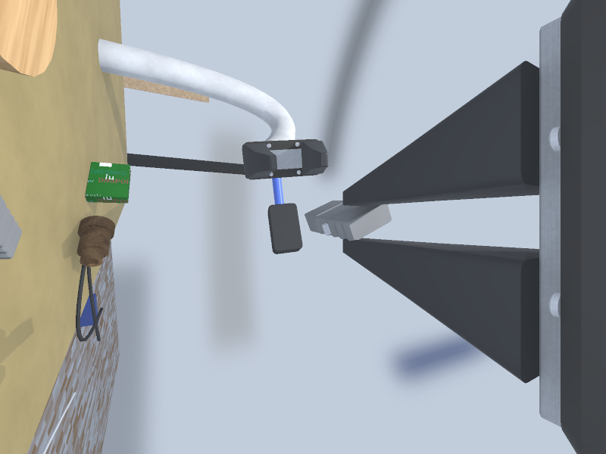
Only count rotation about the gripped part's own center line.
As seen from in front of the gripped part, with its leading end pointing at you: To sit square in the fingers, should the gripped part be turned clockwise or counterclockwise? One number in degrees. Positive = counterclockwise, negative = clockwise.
24
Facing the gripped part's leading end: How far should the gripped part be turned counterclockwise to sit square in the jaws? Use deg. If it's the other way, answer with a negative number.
24
